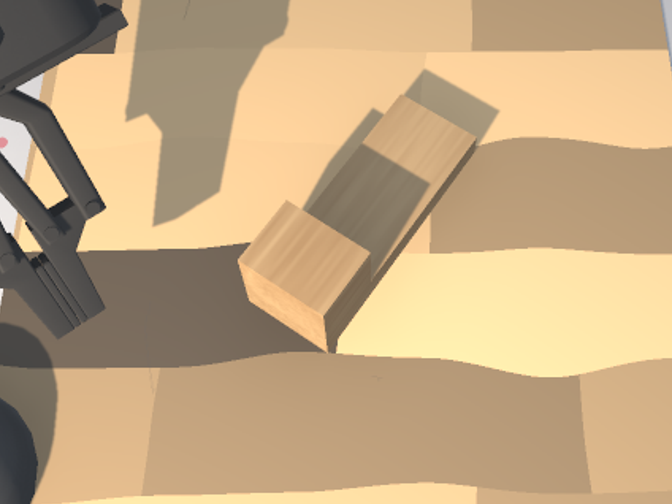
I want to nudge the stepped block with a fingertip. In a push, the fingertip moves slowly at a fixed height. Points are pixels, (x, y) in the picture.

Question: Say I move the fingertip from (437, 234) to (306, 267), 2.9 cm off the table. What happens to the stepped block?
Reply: It slides, and turns clockwise by about 20° (seen from above).
